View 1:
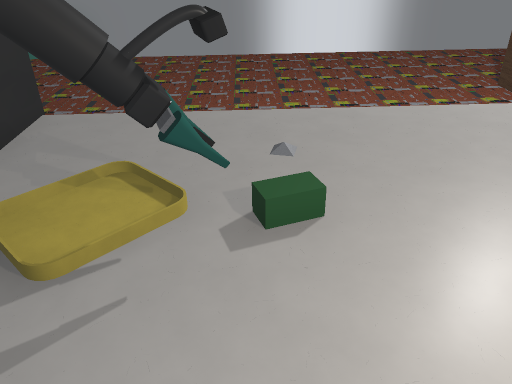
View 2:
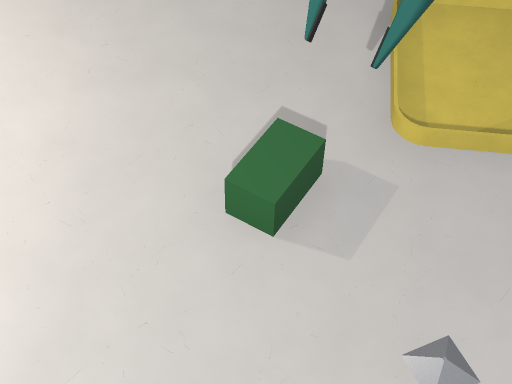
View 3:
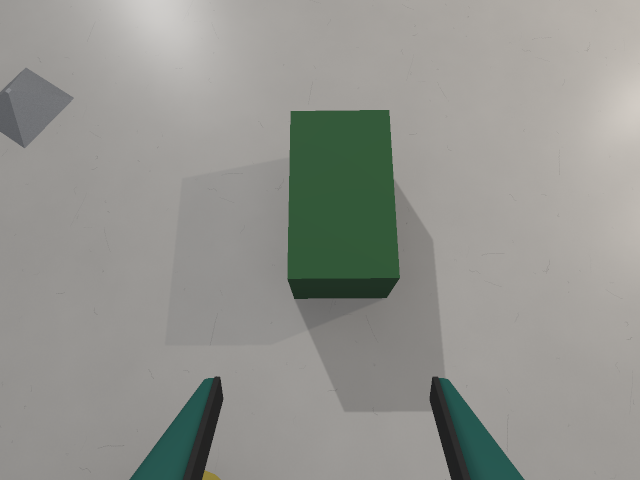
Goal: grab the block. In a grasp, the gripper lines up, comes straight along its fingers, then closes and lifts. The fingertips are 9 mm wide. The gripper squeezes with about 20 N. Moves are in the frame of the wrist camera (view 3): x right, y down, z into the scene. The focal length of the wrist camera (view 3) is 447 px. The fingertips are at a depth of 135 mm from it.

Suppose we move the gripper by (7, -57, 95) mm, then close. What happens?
It's held firmly, and lifts cleanly.
